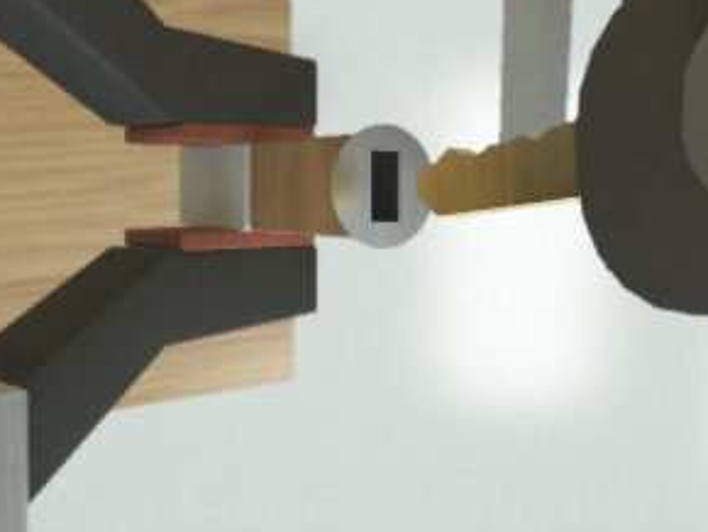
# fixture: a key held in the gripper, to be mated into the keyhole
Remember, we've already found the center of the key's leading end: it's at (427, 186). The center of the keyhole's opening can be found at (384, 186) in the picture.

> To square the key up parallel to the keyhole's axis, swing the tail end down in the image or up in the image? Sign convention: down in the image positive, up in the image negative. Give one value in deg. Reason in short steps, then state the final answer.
Tip at (427, 186)
20 mm back along its center line: (585, 158)
If it were straight, that would be at (586, 186)
The difference has a component of 28.4 px up in the image
At about 13.33 px/mm, that's 28.4 / 13.33 = 2.1 mm
Its tail end leans asin(2.1 / 20) = 6° that way, so its tip points down in the image
Answer: 6

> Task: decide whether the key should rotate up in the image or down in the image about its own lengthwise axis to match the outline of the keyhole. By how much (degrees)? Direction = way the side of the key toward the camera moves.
Down, 4 degrees

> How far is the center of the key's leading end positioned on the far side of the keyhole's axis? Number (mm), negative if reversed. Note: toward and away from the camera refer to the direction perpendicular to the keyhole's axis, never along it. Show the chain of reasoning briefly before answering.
Tip at (427, 186), keyhole at (384, 186)
Gap along the axis ≈ 6.9 mm
Pushed straight in, it lands at (384, 186)
Its miss has a component of 0.7 px closer to the camera
Scale that way ≈ 8.61 px/mm
Offset = 0.7 / 8.61 = 0.1 mm
Answer: -0.1

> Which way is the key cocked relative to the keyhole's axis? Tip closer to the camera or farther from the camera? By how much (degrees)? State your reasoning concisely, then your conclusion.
If it were straight, the key would be seen about 37° from end-on
It's seen about 37° from end-on
Its tail end leans 37 - 37 = 0°
Answer: 0 degrees

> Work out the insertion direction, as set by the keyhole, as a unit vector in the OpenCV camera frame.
[-0.62, 0.00, 0.79]

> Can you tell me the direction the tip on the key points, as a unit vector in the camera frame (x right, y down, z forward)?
[-0.61, 0.11, 0.79]

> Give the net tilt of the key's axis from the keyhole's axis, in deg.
6 degrees
